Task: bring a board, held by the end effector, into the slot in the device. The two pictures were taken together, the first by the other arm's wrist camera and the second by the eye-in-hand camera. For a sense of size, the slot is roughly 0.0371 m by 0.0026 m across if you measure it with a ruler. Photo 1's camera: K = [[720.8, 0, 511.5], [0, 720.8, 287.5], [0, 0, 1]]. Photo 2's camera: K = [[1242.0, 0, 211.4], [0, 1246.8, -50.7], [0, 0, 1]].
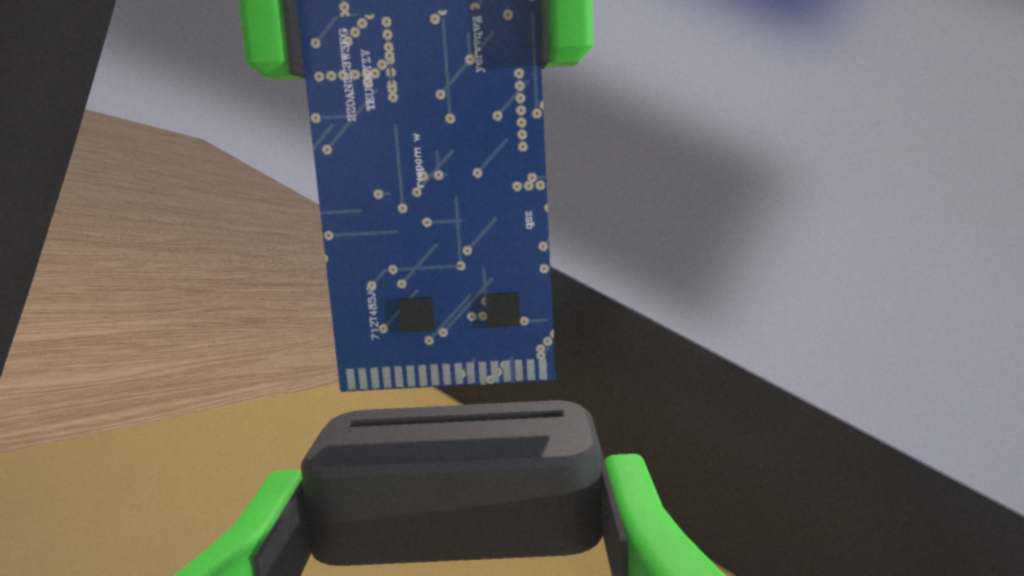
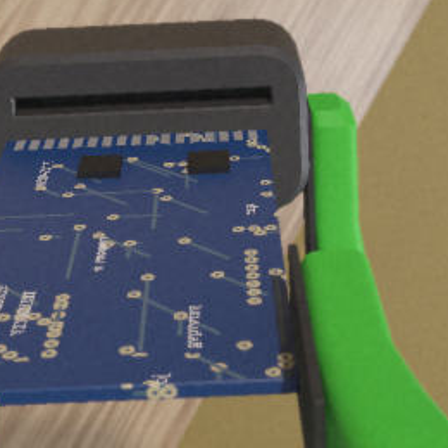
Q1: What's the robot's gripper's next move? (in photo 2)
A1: Shift the board 3.1 mm closer to the camera. Then slide it straight in.
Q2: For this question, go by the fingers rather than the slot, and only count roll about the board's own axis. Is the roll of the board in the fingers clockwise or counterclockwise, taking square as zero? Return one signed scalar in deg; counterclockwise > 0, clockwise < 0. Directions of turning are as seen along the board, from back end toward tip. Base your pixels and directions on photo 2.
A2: 0
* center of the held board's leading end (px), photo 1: (448, 385)
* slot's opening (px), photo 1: (455, 418)
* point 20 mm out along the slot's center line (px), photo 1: (447, 307)
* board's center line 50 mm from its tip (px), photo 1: (423, 76)
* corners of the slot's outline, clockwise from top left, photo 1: (351, 420), (561, 410), (562, 416), (347, 426)
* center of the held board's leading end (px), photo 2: (137, 140)
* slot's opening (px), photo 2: (142, 102)
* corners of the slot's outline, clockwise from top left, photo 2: (13, 99), (270, 87), (271, 105), (15, 117)
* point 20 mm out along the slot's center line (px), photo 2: (135, 152)
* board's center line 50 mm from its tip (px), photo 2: (108, 316)
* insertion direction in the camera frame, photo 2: [-0.01, -0.20, 0.98]
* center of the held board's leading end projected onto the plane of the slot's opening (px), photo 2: (140, 122)
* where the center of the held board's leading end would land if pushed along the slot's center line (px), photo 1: (451, 425)
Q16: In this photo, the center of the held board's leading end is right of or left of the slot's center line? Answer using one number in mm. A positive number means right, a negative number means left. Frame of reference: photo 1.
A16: -0.9
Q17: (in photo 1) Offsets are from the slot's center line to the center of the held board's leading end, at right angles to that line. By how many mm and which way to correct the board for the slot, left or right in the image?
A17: 0.9 mm right
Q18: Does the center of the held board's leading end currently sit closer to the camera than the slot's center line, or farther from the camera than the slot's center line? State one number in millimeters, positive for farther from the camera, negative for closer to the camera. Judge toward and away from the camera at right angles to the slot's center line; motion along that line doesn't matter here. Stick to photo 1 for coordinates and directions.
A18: -2.9
